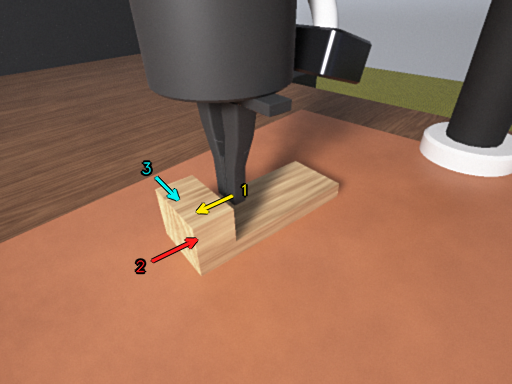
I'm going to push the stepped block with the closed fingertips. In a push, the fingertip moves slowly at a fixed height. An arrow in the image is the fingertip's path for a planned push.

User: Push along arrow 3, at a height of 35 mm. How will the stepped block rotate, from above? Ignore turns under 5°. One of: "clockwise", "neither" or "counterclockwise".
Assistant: counterclockwise
